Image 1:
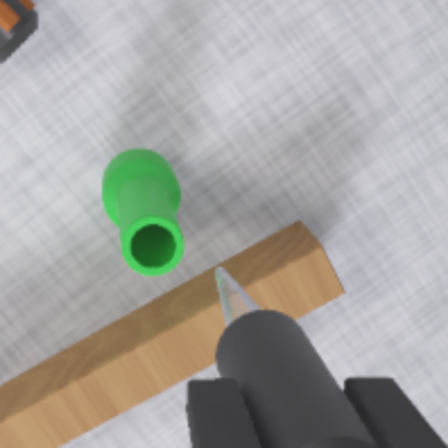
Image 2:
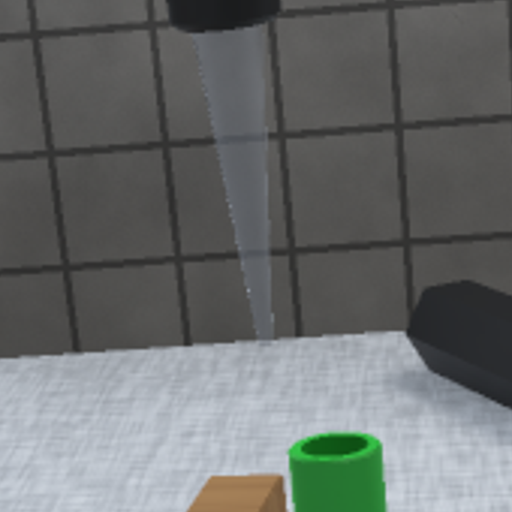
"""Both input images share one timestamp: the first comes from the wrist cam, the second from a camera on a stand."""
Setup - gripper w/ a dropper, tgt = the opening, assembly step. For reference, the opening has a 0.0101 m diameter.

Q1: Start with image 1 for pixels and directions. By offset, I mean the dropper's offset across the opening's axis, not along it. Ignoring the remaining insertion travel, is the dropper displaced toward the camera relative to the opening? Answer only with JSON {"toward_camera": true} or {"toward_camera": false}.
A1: {"toward_camera": false}

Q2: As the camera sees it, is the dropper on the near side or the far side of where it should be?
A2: the far side
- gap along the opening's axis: 18.4 mm
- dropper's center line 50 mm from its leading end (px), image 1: [269, 367]

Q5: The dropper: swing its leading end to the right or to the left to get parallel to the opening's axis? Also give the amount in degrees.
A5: right, 1 degree
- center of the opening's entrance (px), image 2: [334, 445]
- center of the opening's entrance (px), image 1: [153, 246]
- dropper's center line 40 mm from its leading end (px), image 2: [230, 52]
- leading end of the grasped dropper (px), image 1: [219, 271]
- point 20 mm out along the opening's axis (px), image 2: [323, 312]
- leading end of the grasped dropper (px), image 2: [266, 344]
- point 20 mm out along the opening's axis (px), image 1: [158, 272]
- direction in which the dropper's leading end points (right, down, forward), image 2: [0.11, 0.92, 0.38]

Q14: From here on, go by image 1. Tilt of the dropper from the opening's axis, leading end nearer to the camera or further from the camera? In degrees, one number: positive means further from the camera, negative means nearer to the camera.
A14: -1
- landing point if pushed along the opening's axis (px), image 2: [278, 470]
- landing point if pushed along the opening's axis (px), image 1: [209, 247]
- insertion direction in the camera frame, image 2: [0.09, 0.93, 0.37]
